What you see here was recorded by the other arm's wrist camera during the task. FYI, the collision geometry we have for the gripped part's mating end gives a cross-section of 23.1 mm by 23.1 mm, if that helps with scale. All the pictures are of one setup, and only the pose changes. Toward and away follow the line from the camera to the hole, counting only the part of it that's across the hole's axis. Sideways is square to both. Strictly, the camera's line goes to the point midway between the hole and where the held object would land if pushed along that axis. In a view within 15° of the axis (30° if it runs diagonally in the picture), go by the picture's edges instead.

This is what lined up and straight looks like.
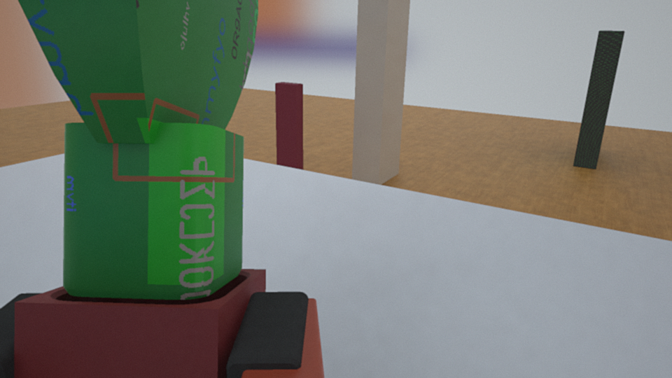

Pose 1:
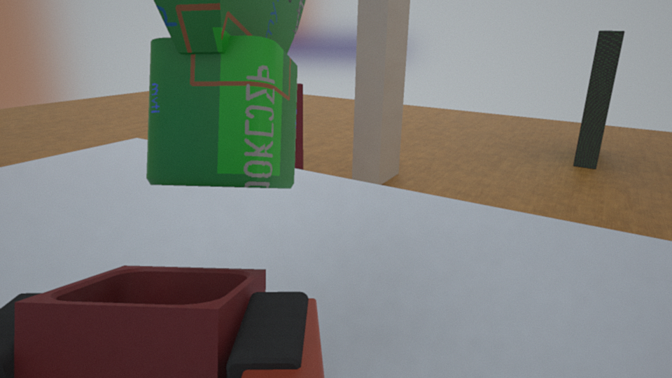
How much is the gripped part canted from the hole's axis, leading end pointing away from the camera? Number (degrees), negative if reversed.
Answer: -1

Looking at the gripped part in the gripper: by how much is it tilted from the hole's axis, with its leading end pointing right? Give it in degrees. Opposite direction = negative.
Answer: -1

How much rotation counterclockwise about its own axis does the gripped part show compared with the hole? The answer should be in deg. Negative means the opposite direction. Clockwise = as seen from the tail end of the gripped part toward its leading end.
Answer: -5

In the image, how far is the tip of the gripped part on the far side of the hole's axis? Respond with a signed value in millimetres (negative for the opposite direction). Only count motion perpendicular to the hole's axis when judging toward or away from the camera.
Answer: 8.8

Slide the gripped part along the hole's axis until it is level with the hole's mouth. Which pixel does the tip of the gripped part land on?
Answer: [224, 270]

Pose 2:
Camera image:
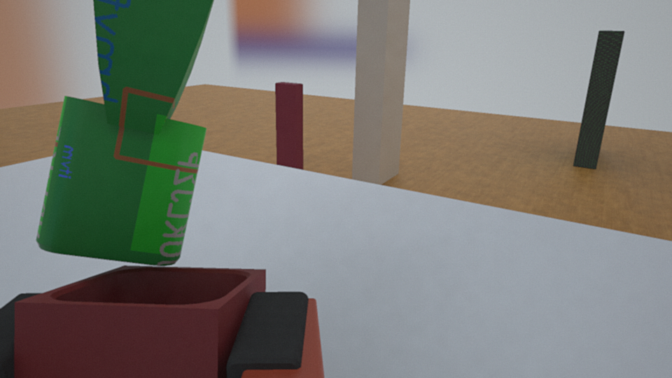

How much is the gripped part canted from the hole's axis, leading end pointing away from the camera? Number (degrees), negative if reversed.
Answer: 5

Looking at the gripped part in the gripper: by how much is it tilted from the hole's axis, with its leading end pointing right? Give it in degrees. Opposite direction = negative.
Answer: -10

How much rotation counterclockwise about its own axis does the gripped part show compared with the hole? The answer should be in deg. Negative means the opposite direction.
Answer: 24

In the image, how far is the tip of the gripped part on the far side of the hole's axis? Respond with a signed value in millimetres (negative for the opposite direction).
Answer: 14.2

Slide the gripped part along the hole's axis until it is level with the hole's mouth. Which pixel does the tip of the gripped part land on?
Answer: [115, 270]

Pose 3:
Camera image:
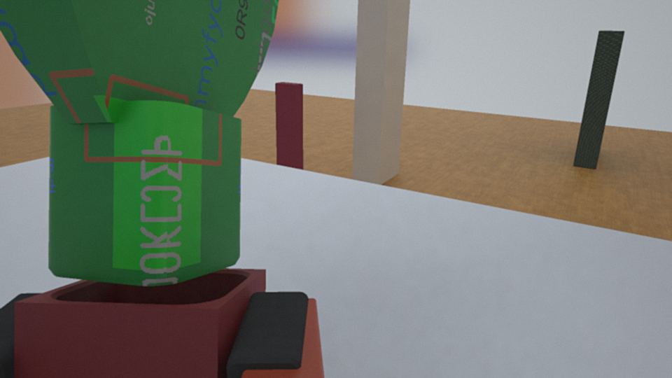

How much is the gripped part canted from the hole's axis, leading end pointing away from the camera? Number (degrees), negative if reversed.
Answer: 0

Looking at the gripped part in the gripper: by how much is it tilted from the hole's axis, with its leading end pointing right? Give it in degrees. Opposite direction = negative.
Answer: 0

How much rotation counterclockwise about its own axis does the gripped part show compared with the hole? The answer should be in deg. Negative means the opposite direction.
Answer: -14

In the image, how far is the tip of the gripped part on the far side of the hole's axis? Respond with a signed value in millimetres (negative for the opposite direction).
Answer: -1.2

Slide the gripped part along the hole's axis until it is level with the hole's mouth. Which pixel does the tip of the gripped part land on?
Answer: [151, 285]

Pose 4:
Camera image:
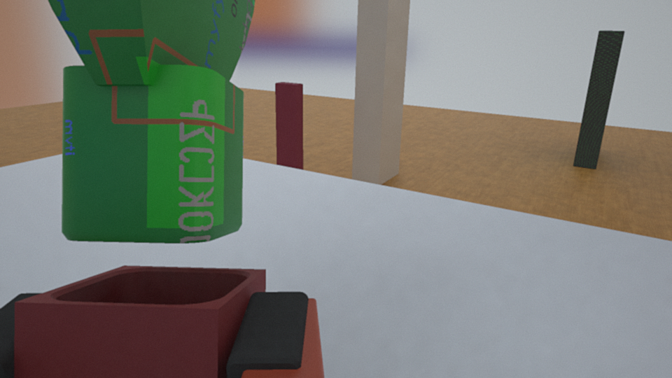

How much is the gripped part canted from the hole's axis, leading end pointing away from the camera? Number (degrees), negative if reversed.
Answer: 0

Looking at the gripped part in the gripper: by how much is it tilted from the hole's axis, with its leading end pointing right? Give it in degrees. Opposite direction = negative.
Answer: 0

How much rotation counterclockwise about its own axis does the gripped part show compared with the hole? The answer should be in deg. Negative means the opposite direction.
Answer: 0

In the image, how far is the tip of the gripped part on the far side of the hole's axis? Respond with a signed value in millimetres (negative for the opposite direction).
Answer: -0.5

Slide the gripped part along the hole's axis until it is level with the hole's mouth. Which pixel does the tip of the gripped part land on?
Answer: [160, 283]

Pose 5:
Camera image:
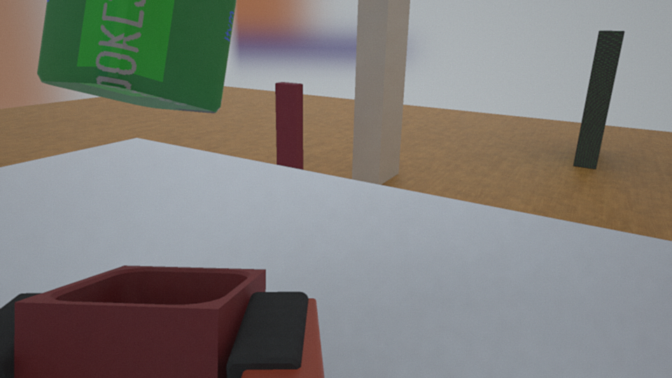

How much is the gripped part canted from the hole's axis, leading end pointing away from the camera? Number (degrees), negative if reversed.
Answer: 4

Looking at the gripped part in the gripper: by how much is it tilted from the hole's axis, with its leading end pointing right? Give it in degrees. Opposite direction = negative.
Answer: -7

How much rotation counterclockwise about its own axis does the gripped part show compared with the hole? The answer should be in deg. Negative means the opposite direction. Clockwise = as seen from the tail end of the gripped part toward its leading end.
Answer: -28

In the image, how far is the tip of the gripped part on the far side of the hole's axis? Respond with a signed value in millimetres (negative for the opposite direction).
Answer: 3.0

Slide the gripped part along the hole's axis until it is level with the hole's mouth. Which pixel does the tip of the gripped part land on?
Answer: [130, 281]

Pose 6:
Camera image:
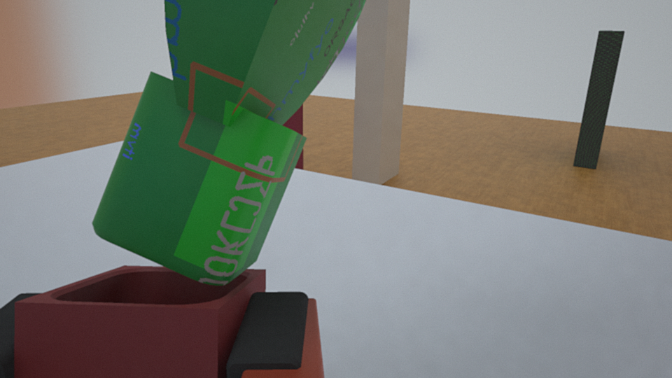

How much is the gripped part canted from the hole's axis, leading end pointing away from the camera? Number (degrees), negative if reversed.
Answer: 10

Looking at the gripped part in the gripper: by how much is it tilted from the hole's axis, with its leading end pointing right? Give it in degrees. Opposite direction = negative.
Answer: -19

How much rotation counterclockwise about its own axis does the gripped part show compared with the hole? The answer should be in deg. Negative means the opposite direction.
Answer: 0

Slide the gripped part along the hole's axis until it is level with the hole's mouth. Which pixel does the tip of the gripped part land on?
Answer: [180, 283]

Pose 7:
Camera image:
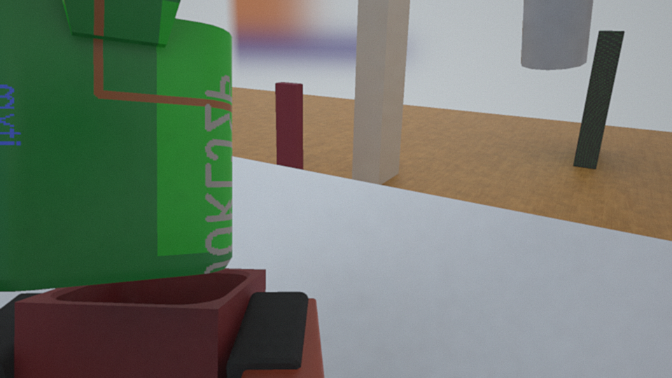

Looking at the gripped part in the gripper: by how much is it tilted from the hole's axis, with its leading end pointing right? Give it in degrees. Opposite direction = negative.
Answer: 1

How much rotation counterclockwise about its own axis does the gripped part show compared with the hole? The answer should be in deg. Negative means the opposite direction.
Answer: 33

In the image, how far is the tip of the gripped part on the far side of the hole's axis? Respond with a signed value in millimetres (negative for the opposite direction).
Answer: -24.5

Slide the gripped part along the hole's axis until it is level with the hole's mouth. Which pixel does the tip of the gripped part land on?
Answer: [112, 330]
